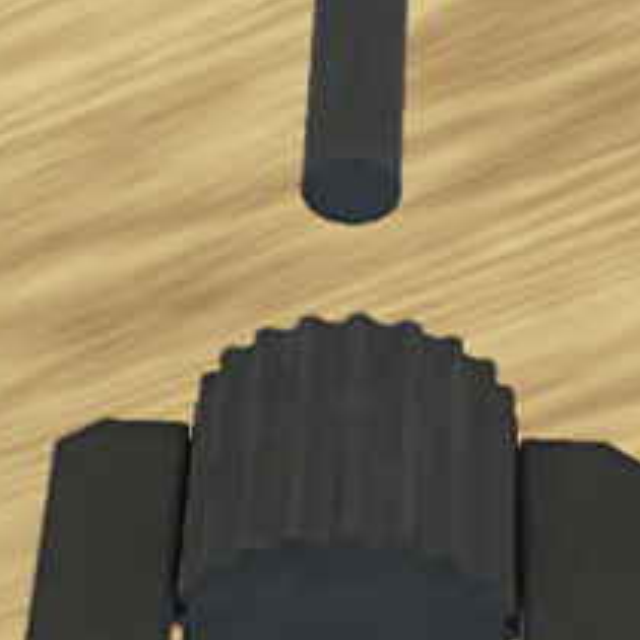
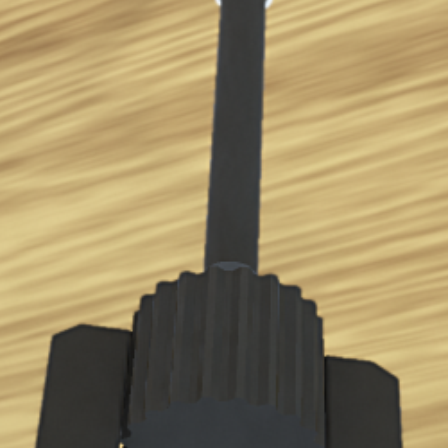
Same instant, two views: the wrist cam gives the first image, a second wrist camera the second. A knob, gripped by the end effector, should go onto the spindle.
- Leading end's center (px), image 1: [356, 412]
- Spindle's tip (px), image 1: [351, 192]
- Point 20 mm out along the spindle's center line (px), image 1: [336, 459]
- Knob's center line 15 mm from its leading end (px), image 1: [345, 627]
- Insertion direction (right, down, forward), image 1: [0.03, -0.78, 0.63]
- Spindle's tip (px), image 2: [230, 278]
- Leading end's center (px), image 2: [228, 325]
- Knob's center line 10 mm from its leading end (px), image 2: [224, 408]
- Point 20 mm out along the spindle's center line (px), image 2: [223, 431]
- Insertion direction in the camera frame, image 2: [0.03, -0.78, 0.63]
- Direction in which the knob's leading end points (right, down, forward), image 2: [0.03, -0.78, 0.63]
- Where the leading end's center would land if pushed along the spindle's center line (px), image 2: [232, 238]
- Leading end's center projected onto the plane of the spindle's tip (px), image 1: [363, 264]
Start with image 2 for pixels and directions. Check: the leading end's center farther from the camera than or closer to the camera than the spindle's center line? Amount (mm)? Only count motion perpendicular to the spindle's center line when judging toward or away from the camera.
Closer, 7.0 mm
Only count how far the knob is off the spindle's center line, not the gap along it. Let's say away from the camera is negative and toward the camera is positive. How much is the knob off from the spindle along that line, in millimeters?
+7.0 mm
